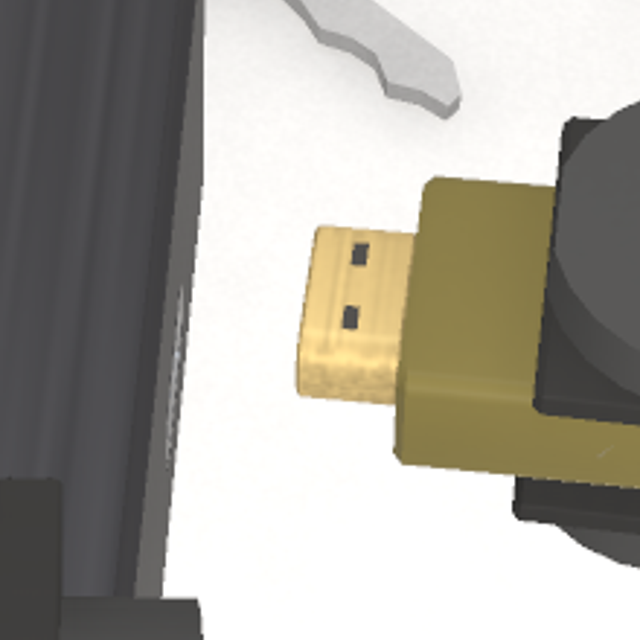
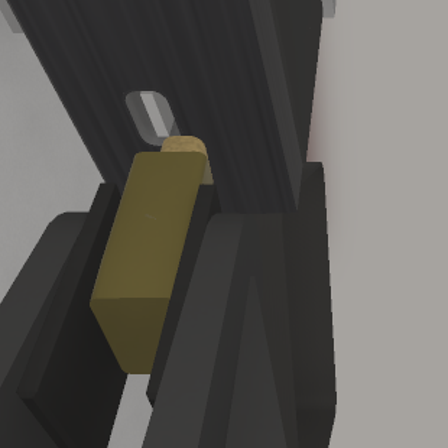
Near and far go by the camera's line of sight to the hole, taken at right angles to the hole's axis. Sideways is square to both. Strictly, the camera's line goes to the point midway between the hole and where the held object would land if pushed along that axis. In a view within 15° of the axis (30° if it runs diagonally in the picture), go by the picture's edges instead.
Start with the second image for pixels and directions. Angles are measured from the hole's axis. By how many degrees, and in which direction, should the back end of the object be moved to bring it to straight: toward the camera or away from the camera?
4°, away from the camera
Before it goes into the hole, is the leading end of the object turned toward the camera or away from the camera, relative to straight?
away
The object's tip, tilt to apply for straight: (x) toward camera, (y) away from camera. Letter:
x
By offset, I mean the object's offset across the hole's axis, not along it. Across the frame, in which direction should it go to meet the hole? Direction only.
left
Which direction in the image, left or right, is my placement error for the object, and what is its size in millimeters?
Right, 6.8 mm
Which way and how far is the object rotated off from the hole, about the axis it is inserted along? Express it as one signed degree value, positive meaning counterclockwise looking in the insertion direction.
-4°
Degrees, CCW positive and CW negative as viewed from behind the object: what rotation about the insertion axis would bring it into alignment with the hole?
4°
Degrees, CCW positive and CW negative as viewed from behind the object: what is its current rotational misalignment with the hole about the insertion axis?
-4°
